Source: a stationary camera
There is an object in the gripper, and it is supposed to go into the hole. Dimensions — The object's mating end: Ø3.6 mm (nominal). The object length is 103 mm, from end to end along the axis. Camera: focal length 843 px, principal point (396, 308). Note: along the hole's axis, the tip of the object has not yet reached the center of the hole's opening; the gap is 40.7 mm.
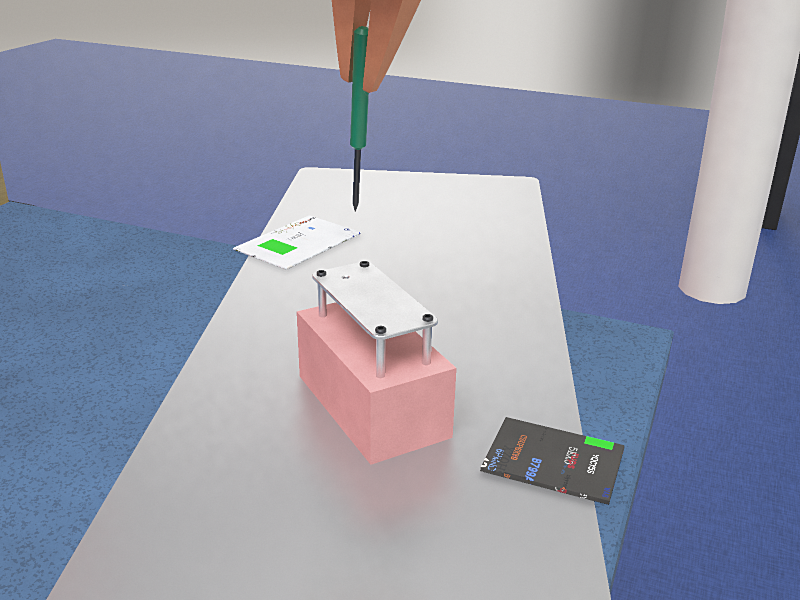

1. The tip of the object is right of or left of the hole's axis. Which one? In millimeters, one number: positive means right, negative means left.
6.0

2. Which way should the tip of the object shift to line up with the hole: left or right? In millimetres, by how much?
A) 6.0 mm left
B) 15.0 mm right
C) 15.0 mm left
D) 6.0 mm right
A

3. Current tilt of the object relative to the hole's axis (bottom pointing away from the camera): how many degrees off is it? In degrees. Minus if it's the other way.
8.7

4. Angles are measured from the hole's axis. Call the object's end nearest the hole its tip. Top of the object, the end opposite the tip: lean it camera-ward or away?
Away

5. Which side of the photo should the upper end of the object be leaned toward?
The left.

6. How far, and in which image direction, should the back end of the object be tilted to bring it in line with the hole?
2.6° to the left
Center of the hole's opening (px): (345, 277)
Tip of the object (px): (355, 211)
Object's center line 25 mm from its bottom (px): (356, 171)
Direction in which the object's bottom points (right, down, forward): [-0.07, 0.80, 0.60]
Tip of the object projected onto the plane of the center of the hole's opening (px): (355, 276)
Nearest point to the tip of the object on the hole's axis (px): (344, 211)
